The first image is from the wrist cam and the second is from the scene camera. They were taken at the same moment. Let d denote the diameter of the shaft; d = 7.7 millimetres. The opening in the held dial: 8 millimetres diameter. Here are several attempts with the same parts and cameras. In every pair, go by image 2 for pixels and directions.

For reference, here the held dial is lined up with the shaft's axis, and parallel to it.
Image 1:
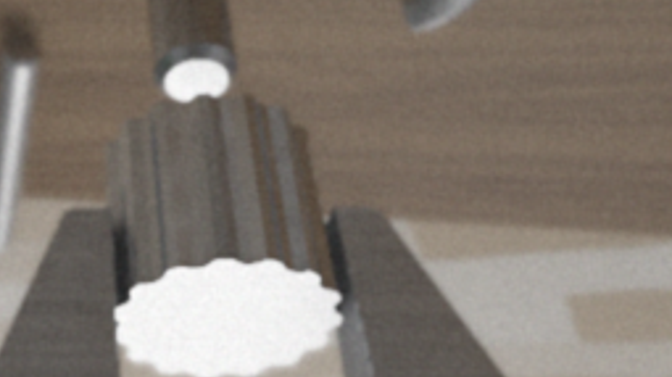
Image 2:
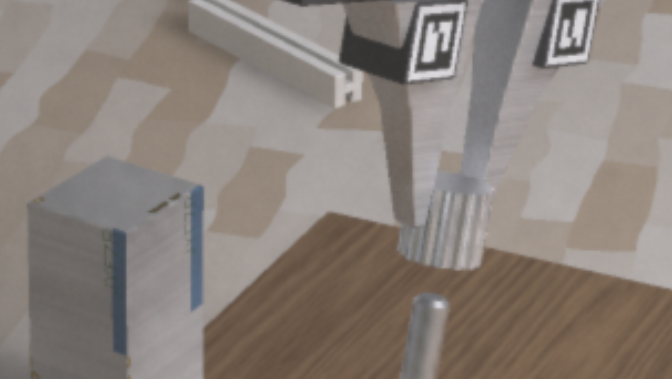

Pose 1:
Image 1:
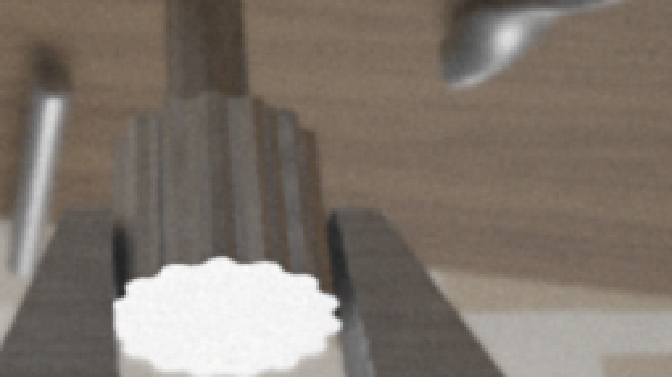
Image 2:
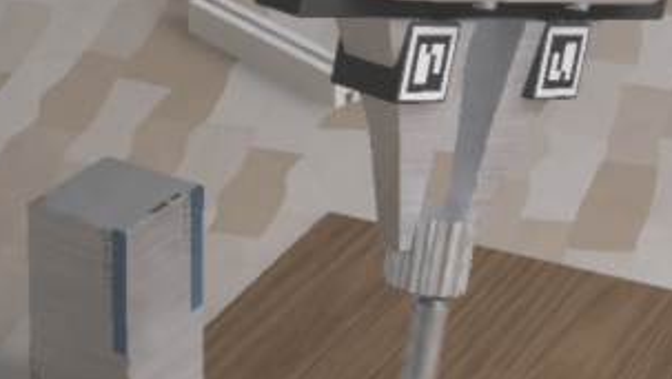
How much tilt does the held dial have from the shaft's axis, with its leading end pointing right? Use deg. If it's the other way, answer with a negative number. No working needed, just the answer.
0

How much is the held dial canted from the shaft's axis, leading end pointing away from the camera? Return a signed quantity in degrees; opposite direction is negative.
0
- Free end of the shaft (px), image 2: [432, 296]
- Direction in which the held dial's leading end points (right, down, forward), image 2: [-0.17, 0.98, 0.14]

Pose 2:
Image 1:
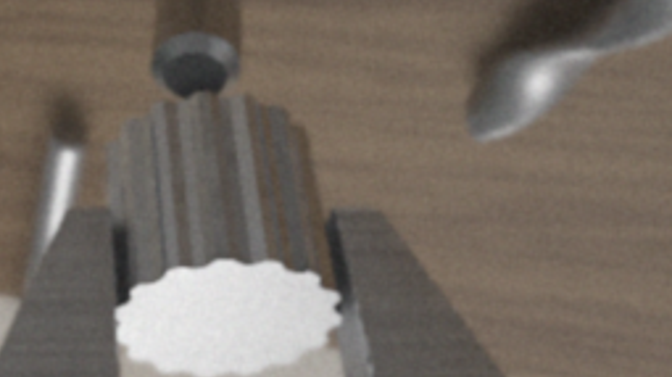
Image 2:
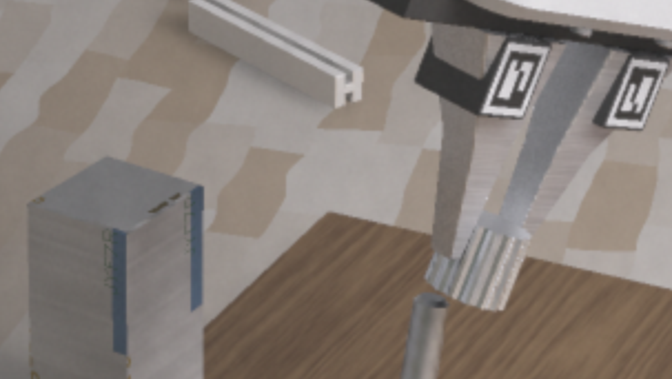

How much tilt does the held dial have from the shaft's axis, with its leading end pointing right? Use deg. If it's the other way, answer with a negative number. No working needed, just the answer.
-11

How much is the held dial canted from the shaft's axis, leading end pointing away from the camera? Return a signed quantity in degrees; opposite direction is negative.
-2
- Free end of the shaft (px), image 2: [432, 296]
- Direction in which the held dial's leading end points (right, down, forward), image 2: [-0.36, 0.93, 0.11]

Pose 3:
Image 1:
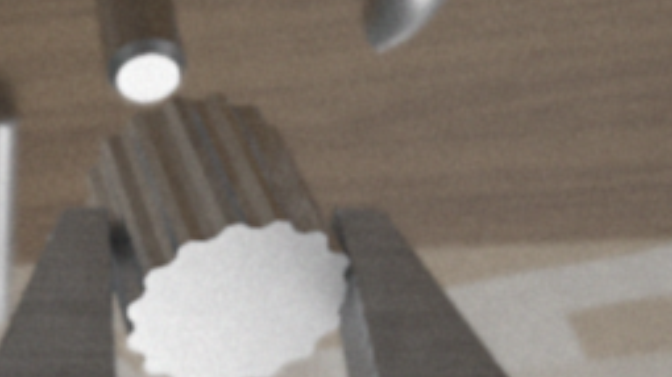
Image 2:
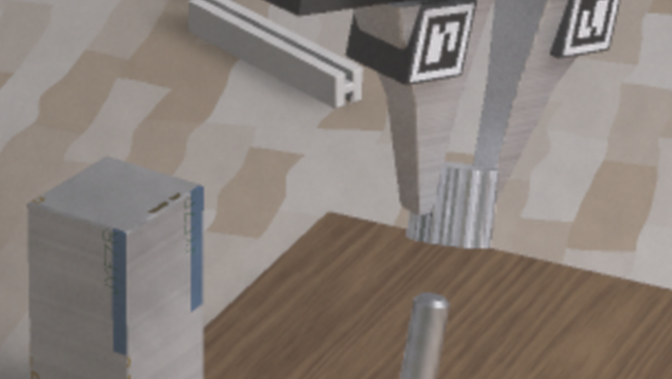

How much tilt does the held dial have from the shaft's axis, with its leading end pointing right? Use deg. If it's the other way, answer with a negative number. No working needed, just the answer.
3

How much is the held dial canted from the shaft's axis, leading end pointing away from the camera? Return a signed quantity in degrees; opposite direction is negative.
-10
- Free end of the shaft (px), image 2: [432, 296]
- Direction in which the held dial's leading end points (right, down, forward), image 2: [-0.12, 0.99, -0.02]
